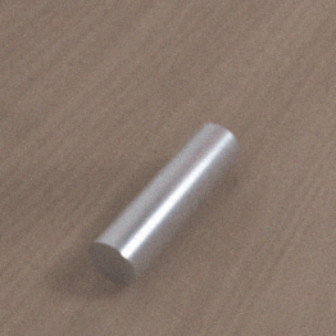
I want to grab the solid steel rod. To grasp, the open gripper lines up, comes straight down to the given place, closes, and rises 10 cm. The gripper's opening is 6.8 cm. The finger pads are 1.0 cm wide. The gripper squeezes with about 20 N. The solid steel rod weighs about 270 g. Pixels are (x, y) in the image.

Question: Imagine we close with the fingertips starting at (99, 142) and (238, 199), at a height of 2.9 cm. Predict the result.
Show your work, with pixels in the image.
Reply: Way in: clear.
Between the pads: nothing. They close 0.7 cm short of it.
Answer: The fingers miss it, and close on air.
